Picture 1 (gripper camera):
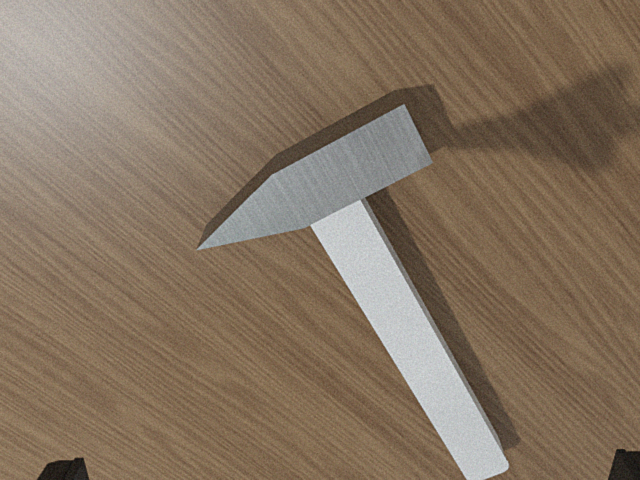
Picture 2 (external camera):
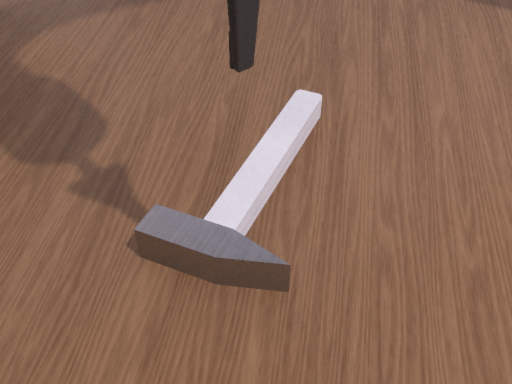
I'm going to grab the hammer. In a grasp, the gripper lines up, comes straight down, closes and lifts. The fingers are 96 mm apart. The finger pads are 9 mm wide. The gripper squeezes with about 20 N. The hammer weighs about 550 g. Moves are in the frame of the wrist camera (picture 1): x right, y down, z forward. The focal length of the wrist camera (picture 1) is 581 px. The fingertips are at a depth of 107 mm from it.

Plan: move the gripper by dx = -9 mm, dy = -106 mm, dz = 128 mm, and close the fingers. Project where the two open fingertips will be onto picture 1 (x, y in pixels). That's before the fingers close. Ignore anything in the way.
(193, 83) and (430, 79)

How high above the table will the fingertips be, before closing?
14 mm

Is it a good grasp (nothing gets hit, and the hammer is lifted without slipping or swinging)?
No.
